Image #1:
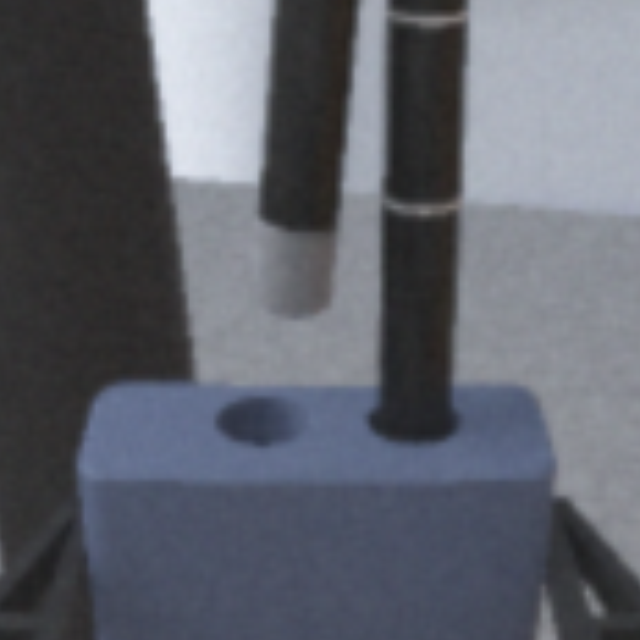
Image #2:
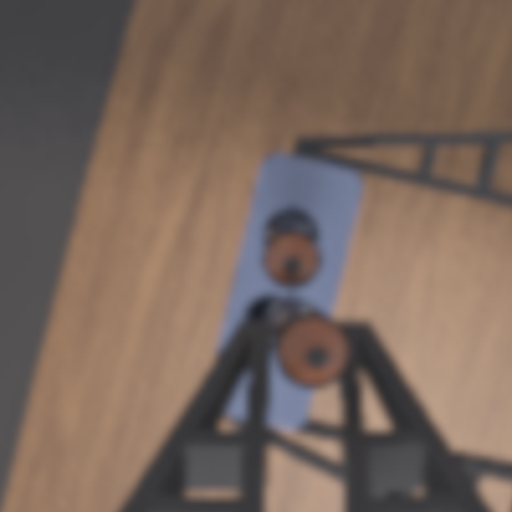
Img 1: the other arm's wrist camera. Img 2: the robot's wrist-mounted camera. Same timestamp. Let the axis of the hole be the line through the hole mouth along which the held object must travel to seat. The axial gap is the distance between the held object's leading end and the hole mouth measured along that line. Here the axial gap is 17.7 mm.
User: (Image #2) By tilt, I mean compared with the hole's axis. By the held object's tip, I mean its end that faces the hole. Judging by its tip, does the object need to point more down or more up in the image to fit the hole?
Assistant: up
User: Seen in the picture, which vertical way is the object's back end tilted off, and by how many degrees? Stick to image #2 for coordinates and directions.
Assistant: Up, 4°
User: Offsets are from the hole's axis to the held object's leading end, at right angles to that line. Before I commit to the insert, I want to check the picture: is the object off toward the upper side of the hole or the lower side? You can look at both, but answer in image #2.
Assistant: It's off toward the upper side in the picture.
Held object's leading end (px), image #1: (291, 304)
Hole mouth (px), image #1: (263, 420)
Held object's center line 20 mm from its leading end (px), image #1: (305, 140)
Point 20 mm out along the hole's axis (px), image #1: (260, 273)
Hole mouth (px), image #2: (270, 321)
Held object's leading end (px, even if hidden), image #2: (290, 318)
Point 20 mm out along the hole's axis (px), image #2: (268, 334)
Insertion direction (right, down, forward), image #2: [-0.01, 0.09, 1.00]
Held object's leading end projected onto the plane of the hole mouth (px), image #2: (290, 308)
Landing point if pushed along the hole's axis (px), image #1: (292, 435)
